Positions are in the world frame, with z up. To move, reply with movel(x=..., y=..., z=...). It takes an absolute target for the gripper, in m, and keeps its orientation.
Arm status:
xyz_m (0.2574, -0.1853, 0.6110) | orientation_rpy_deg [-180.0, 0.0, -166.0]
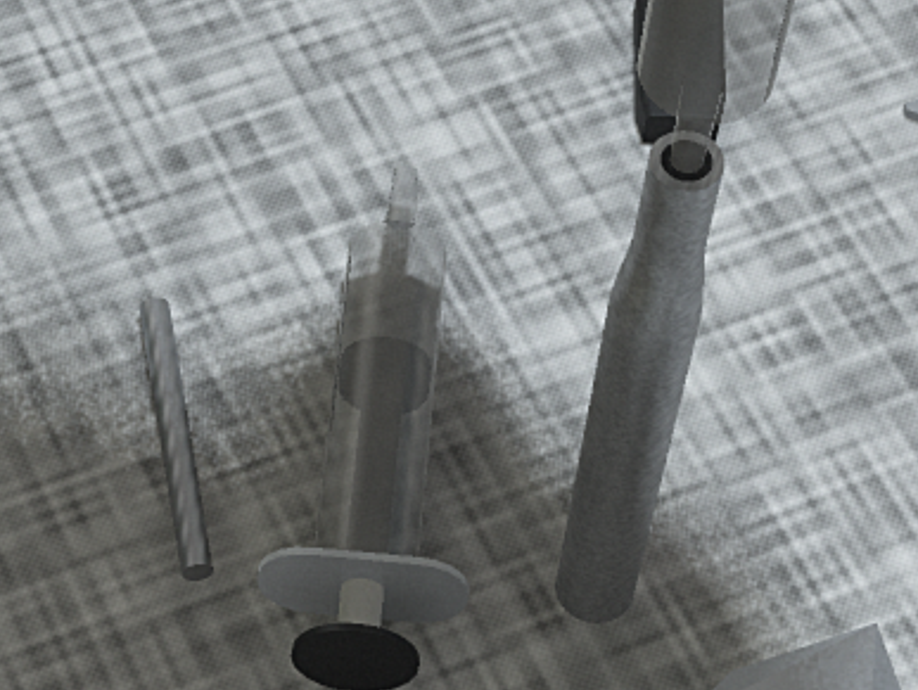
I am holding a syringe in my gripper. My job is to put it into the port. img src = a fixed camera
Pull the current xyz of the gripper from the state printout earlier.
(0.2574, -0.1853, 0.6110)
